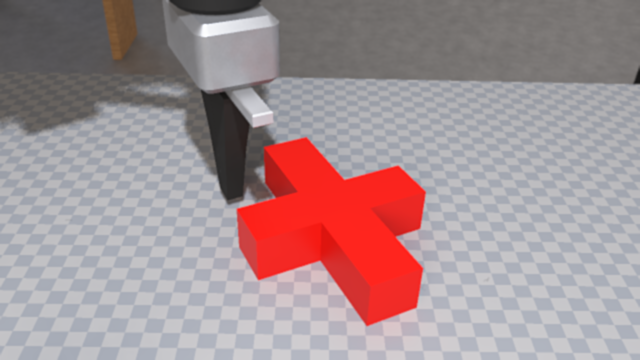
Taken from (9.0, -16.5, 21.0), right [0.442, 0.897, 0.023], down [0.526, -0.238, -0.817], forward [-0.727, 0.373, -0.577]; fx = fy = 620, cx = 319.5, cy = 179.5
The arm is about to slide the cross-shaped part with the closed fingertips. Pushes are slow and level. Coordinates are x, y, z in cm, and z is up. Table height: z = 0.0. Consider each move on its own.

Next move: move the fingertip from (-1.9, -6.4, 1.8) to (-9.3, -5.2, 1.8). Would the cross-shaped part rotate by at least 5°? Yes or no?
No

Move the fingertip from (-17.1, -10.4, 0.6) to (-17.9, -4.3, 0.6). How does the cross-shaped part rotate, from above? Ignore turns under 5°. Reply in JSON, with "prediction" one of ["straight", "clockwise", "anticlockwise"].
{"prediction": "clockwise"}
